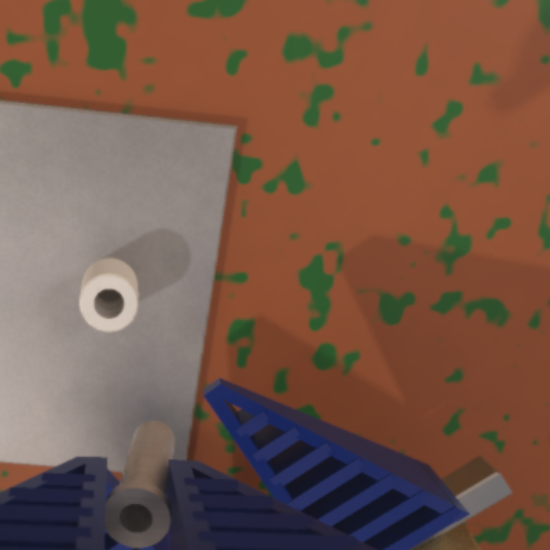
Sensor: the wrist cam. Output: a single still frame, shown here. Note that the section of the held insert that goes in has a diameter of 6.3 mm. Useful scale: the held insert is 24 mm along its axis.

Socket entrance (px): [109, 303]
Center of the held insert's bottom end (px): [154, 440]
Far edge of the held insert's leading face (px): [154, 459]
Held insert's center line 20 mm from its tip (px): [139, 502]
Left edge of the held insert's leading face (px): [133, 439]
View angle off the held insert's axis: 24°
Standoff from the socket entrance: 63 mm
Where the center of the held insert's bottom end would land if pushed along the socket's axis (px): [143, 312]
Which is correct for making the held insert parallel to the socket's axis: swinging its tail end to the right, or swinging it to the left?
Right
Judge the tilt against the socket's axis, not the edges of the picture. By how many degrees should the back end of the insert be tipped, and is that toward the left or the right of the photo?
7°, toward the right.
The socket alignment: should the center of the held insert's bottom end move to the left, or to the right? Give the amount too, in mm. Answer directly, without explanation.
Left, 8 mm
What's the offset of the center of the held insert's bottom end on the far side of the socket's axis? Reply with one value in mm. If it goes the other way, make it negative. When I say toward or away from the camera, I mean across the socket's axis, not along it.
2
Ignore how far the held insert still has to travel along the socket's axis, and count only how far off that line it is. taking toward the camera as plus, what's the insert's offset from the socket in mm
-2 mm
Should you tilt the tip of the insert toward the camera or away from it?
toward
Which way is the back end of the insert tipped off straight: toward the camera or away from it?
The back end is tipped toward the camera.
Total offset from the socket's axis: 8 mm
